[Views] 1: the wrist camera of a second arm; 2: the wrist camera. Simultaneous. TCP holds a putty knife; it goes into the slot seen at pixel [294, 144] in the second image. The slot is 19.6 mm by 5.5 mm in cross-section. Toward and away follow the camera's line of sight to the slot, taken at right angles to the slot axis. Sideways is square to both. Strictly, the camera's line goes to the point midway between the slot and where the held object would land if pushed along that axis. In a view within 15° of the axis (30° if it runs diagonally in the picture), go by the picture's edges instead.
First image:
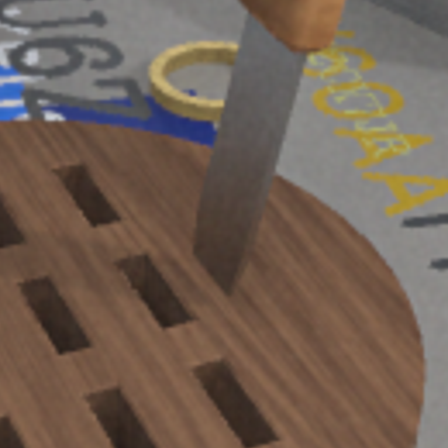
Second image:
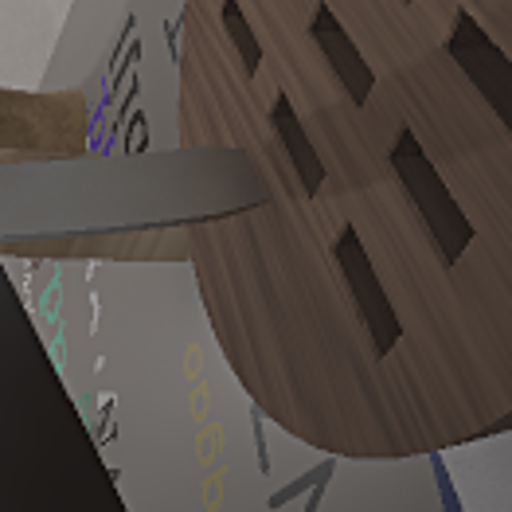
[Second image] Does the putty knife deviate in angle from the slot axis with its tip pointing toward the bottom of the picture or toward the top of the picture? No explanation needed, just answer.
up
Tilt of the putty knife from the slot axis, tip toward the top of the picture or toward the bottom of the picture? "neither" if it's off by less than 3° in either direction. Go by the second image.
up
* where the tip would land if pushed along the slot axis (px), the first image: (211, 284)
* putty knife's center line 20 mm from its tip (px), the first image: (241, 166)
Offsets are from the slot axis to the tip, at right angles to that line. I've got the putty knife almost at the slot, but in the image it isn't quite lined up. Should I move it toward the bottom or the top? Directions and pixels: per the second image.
top
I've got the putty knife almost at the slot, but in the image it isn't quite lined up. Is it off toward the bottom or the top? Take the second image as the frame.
bottom
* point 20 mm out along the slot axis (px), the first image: (157, 183)
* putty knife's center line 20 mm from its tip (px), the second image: (130, 191)
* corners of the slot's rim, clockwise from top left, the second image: (280, 90), (323, 174), (307, 201), (268, 117)
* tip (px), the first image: (212, 274)
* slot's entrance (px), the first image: (153, 287)
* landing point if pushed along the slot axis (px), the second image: (267, 174)
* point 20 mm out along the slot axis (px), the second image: (172, 143)
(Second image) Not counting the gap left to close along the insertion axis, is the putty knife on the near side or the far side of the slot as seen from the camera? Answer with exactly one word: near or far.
far
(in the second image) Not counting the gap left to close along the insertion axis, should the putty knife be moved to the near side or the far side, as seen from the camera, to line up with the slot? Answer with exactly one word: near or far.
near
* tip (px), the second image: (255, 174)
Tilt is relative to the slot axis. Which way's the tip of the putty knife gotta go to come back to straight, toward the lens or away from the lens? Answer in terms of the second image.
Away
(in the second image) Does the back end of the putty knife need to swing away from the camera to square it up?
No
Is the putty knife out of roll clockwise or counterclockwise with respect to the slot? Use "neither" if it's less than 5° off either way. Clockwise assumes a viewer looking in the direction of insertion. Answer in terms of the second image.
neither
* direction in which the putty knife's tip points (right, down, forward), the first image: [-0.21, 0.83, 0.52]
